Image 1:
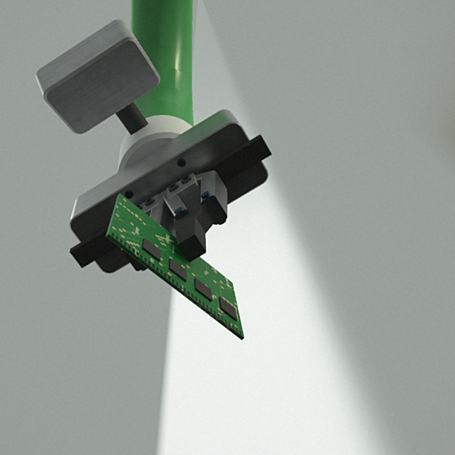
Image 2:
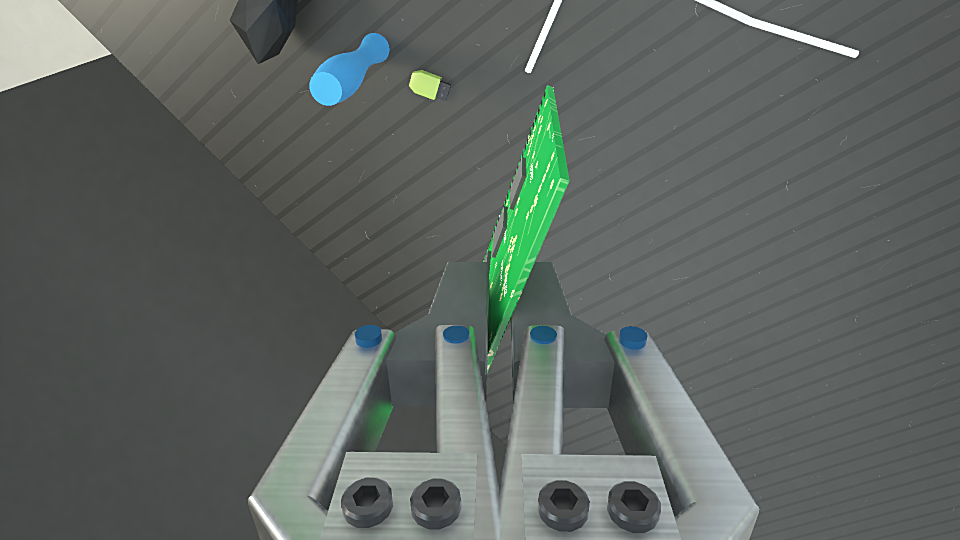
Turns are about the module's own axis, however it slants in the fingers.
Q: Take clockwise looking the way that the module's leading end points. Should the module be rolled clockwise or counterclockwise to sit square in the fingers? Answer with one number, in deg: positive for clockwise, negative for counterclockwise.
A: -18
